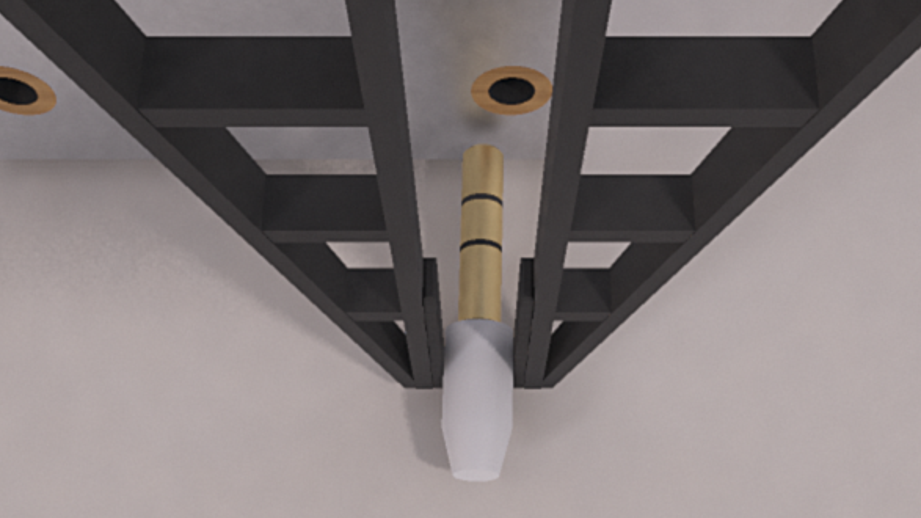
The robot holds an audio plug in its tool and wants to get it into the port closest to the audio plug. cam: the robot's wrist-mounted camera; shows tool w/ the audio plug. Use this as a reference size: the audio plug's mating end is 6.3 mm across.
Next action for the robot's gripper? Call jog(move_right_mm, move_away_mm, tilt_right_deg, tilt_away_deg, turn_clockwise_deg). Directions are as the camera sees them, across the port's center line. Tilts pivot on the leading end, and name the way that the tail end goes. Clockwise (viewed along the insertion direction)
jog(4.3, -12.1, 1, 0, 0)
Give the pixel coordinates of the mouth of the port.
[511, 91]
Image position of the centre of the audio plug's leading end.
[483, 151]
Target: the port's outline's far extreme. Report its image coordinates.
[511, 105]
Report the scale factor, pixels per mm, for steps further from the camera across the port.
4.2
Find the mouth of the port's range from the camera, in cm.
16.0 cm
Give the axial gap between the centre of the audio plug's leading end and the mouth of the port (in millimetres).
2
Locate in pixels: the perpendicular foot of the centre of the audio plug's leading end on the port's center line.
[511, 104]
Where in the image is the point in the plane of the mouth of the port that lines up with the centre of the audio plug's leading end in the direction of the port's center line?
[483, 138]
